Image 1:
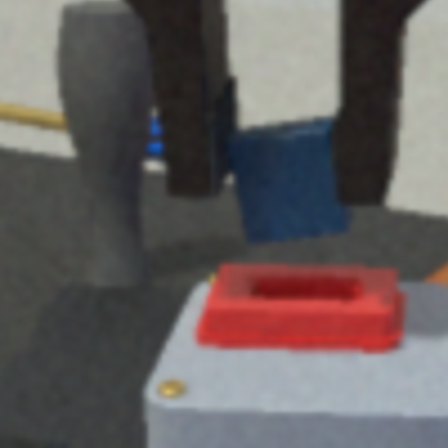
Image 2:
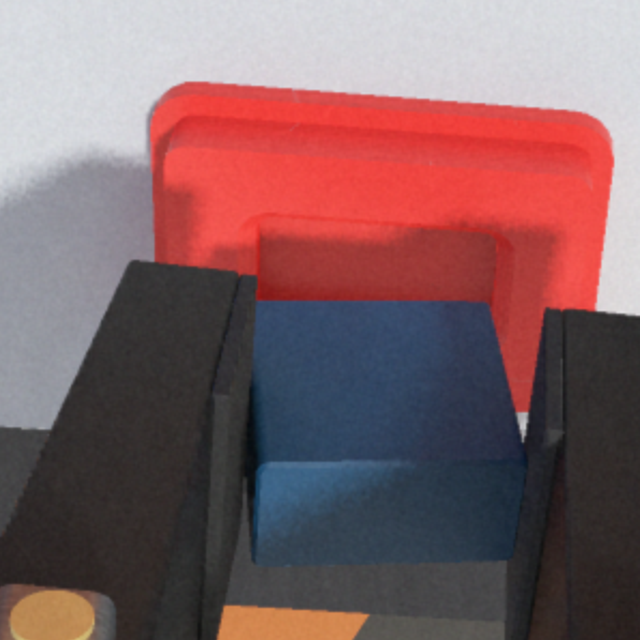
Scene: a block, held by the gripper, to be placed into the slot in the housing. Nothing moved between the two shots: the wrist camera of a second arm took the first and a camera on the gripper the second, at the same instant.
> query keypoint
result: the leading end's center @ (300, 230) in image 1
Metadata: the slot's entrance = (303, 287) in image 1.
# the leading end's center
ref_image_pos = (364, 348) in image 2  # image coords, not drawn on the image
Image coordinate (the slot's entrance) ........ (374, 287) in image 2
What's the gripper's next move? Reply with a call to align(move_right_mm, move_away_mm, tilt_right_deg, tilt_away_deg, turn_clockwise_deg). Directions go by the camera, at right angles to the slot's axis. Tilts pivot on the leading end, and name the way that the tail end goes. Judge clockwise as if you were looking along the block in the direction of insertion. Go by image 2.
align(0.2, 3.3, -10, 2, -3)
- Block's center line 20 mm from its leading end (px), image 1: (281, 132)
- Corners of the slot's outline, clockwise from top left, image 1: (254, 276), (358, 279), (354, 299), (246, 295)
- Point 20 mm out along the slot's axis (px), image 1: (302, 191)
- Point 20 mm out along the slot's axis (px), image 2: (356, 434)
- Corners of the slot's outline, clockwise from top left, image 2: (254, 225), (498, 243), (489, 345), (254, 329)
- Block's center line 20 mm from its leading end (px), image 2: (389, 509)
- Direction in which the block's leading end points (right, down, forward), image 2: [-0.18, -0.58, 0.80]
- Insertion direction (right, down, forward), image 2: [-0.01, -0.59, 0.81]
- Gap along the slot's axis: 13.0 mm
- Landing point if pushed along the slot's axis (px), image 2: (375, 257)
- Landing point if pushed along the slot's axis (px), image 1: (301, 293)
